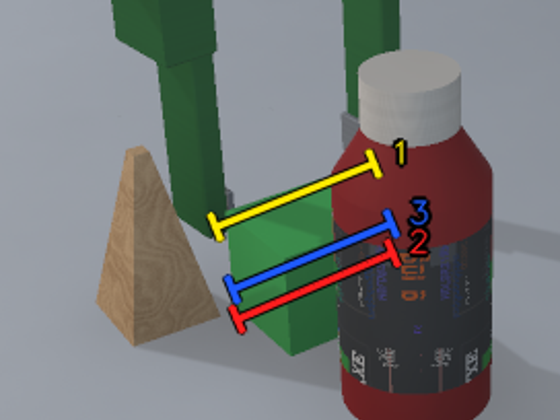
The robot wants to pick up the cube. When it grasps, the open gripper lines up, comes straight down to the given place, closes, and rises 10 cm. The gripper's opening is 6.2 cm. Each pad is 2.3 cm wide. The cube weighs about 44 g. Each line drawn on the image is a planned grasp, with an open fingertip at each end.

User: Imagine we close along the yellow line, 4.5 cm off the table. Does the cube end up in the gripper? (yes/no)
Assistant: no
